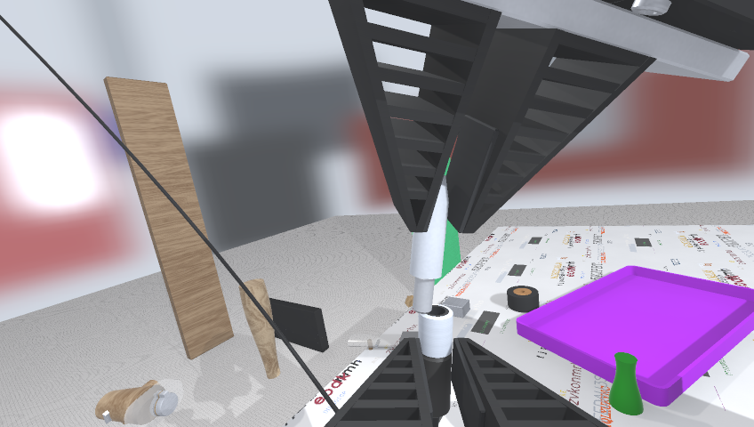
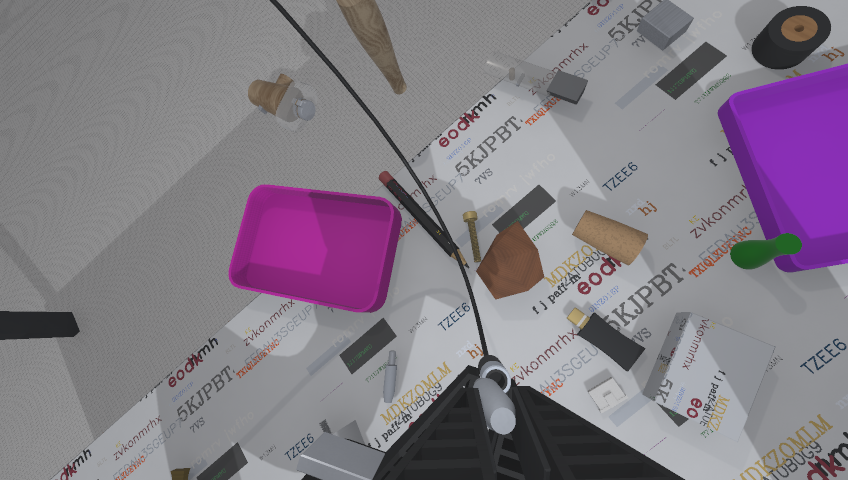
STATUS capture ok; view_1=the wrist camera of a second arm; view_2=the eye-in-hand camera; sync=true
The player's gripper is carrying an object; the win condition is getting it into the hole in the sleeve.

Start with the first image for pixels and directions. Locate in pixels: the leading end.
(421, 311)

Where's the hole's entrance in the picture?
(435, 310)

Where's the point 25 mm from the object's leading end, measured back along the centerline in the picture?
(429, 224)

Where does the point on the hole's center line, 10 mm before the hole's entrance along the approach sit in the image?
(436, 278)

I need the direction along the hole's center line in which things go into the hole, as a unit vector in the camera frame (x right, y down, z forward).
[0.00, 0.99, 0.16]

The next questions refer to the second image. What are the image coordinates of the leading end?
(481, 385)

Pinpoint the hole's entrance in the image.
(496, 380)

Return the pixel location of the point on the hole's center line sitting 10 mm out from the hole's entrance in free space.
(499, 386)

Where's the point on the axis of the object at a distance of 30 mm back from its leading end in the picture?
(496, 410)

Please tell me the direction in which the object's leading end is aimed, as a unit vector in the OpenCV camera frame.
[0.01, 0.17, 0.99]

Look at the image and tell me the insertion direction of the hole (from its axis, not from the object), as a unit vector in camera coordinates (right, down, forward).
[0.09, 0.17, 0.98]

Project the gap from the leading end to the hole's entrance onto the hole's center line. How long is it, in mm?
1 mm

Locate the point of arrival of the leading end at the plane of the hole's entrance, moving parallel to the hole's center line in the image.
(481, 384)

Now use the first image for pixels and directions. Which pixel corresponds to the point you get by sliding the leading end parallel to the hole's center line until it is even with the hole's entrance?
(421, 315)

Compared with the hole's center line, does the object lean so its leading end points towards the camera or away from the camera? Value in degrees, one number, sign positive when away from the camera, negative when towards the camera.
-2

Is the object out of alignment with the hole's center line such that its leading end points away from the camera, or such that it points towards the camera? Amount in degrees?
towards, 2°

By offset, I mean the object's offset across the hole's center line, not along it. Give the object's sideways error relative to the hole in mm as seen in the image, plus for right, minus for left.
-4 mm

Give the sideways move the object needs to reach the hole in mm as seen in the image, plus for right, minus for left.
+4 mm

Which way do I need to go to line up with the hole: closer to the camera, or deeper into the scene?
Deeper into the scene.

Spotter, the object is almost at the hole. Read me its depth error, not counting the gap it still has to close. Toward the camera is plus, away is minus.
+3 mm

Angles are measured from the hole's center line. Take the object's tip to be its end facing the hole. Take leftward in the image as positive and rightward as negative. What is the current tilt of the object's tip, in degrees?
4°

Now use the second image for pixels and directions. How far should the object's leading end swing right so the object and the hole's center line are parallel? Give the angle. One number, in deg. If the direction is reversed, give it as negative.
5

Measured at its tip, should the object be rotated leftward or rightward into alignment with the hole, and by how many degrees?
Rightward, 5°
